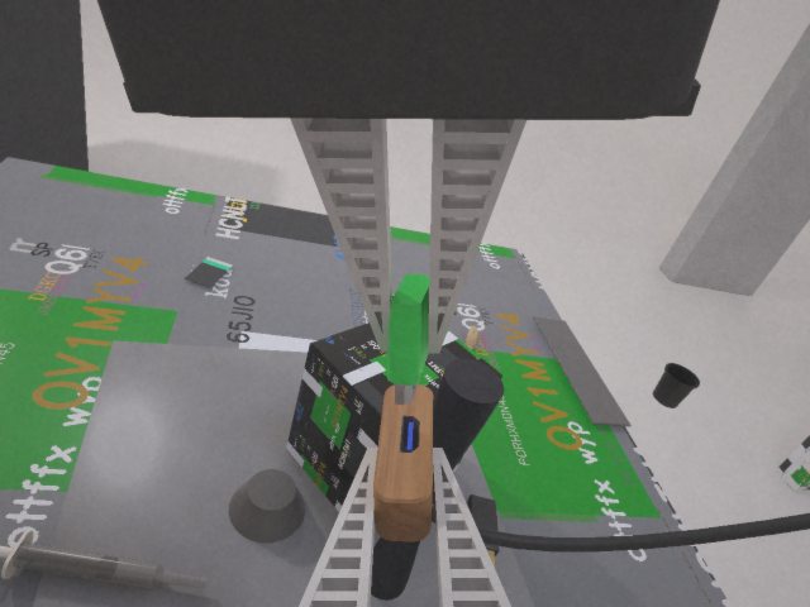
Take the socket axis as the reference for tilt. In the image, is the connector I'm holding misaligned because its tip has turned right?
No
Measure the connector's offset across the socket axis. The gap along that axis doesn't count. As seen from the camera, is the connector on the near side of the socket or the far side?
far
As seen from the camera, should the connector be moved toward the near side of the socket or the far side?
near
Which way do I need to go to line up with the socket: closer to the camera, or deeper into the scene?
Closer to the camera.
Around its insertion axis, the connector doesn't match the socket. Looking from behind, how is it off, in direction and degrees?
Clockwise by 11°
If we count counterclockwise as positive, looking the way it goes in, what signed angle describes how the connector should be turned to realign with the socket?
11°
